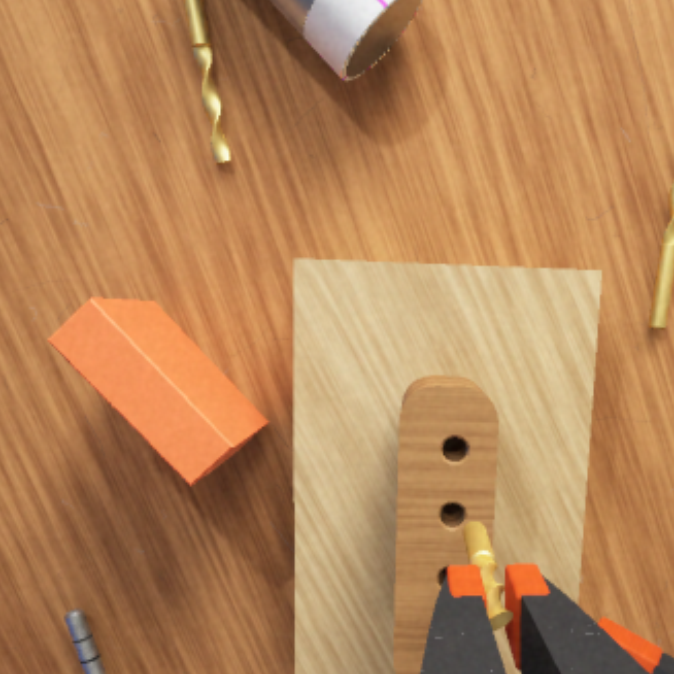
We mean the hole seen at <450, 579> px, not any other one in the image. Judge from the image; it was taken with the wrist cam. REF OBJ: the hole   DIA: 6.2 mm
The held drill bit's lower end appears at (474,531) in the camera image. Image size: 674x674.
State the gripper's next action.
Shift the held drill bit 8.0 mm left and 13.9 mm away from the camera. Then push it straight in.
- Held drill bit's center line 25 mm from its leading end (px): (482,562)
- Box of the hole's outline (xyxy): [438, 568, 462, 591]
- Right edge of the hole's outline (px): (462,577)
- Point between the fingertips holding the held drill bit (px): (492,598)
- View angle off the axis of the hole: 19°
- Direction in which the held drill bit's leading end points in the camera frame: [-0.04, -0.20, 0.98]
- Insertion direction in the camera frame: [-0.04, -0.20, 0.98]
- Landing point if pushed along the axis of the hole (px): (471,521)
